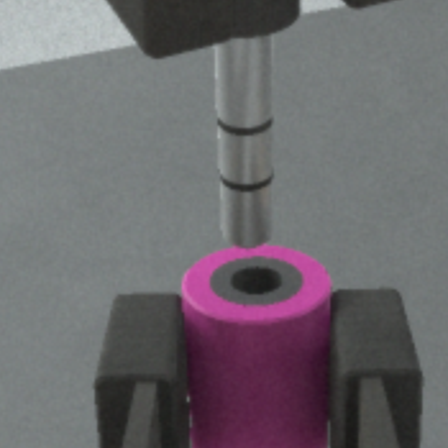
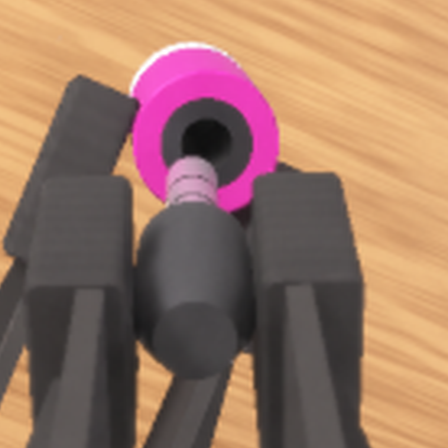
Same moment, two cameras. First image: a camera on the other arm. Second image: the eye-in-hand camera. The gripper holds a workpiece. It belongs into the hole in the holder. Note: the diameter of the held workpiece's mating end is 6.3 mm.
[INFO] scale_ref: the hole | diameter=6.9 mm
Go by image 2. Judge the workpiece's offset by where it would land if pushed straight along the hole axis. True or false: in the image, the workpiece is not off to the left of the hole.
False
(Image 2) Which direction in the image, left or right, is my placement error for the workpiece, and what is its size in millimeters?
Left, 2.4 mm
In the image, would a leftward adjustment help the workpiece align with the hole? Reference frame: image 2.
No
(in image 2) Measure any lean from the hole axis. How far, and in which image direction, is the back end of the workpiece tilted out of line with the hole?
3° to the left
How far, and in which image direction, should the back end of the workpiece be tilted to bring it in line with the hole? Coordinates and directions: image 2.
3° to the right
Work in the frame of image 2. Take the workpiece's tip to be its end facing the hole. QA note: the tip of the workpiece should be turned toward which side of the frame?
Left
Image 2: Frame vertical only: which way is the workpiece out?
Toward the bottom
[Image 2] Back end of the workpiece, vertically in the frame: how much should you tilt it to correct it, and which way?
6°, up
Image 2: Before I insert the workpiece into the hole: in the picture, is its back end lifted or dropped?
Dropped
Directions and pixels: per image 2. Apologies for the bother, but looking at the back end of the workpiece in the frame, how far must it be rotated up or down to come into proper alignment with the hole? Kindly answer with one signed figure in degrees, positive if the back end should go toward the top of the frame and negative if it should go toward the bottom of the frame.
+6°
